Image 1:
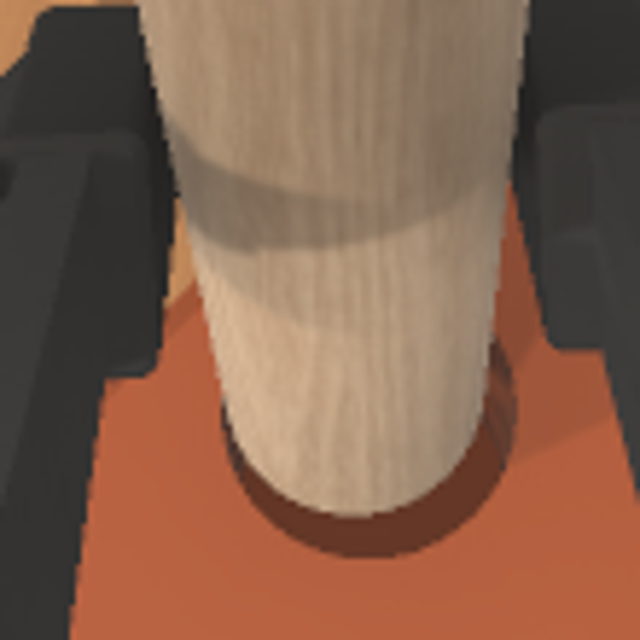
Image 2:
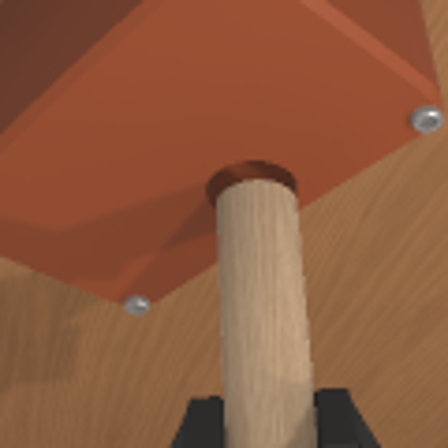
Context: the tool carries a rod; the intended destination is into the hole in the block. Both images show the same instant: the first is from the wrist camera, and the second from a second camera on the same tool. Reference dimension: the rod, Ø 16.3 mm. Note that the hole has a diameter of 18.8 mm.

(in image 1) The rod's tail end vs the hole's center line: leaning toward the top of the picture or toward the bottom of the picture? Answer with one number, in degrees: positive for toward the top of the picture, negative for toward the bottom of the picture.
0.0
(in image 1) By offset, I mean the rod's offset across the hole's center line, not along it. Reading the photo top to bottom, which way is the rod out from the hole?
Toward the top
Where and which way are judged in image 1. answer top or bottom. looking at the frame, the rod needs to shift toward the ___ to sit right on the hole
bottom
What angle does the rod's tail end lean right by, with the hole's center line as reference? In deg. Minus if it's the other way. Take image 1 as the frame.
0.0
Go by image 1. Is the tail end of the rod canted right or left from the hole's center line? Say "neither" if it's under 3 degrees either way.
neither
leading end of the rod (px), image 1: (354, 382)
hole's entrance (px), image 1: (369, 408)
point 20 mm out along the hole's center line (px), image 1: (366, 326)
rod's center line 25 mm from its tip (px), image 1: (349, 272)
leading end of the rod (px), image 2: (256, 204)
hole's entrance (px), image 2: (251, 190)
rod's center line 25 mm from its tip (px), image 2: (263, 309)
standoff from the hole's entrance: 3.2 mm
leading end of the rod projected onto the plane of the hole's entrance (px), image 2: (255, 192)
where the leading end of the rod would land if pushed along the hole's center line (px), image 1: (355, 395)
